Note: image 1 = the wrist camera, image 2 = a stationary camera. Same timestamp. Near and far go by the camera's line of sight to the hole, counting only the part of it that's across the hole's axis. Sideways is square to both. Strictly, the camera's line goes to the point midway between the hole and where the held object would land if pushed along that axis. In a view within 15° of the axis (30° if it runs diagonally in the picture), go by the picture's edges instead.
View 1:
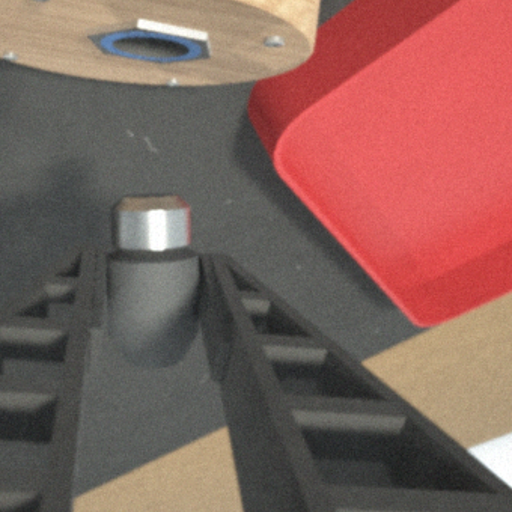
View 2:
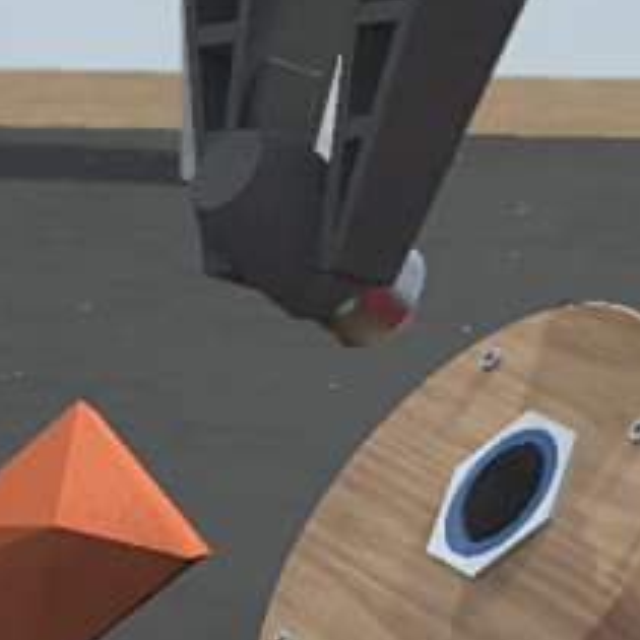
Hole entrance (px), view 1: (150, 47)
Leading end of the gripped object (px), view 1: (149, 195)
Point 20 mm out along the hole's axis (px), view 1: (143, 130)
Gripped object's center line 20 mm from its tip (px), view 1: (152, 278)
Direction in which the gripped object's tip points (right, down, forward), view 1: [-0.03, -0.98, -0.18]
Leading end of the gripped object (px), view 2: (389, 306)
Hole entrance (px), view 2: (500, 492)
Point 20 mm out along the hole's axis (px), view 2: (416, 424)
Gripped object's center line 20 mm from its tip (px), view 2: (308, 238)
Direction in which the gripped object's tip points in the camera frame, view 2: [0.66, 0.48, 0.58]
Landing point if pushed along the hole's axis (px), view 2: (541, 431)
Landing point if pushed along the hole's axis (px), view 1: (164, 35)
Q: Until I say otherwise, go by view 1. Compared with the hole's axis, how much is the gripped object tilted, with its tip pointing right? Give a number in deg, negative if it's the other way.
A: -7
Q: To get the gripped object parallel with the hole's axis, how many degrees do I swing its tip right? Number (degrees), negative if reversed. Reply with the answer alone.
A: +7
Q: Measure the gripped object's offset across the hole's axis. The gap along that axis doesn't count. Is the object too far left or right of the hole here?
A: right
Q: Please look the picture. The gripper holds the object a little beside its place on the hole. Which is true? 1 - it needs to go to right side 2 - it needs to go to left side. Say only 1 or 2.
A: 2
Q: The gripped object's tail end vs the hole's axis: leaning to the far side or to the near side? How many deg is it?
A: Far side, 3°
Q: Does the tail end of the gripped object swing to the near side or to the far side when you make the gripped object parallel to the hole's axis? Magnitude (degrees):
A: Near side, 3°
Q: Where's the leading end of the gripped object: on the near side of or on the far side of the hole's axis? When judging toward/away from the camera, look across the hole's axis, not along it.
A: Near side
